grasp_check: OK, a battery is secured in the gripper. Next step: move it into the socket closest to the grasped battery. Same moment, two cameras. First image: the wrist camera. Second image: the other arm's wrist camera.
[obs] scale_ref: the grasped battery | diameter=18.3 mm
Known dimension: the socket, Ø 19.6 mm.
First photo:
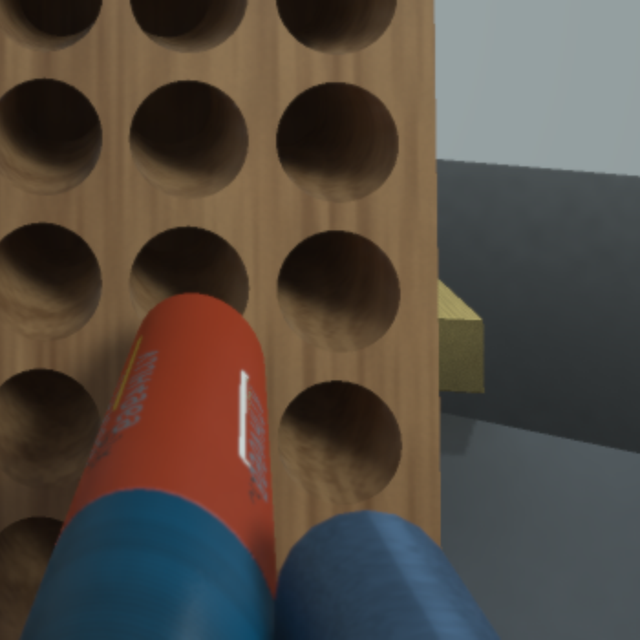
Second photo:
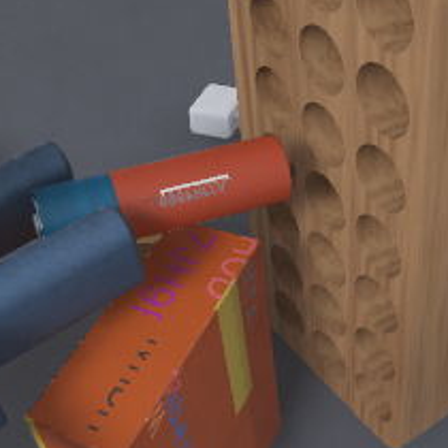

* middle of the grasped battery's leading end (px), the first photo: [198, 359]
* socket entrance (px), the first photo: [188, 286]
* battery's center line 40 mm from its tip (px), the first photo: [166, 565]
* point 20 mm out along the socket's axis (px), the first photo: [206, 350]
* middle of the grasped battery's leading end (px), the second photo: [278, 167]
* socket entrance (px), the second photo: [323, 135]
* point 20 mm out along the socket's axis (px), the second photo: [262, 163]
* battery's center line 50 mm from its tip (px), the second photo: [97, 211]
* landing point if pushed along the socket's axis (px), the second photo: [322, 146]
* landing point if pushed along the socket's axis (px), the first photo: [186, 311]
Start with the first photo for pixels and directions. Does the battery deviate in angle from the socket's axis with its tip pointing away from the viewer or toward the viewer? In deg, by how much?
away, 7°
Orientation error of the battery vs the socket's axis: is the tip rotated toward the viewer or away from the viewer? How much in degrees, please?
away, 7°
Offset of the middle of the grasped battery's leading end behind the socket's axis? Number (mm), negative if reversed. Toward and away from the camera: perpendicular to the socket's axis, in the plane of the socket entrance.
3.8
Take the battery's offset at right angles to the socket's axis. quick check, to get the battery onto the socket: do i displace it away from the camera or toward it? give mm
toward the camera, 3.8 mm
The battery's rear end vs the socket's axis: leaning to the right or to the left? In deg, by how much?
left, 10°
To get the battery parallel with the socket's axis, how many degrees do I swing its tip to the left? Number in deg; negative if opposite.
10
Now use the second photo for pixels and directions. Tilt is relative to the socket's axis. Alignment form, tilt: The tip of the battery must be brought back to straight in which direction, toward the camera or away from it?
The tip must be brought back 6° away from the camera.
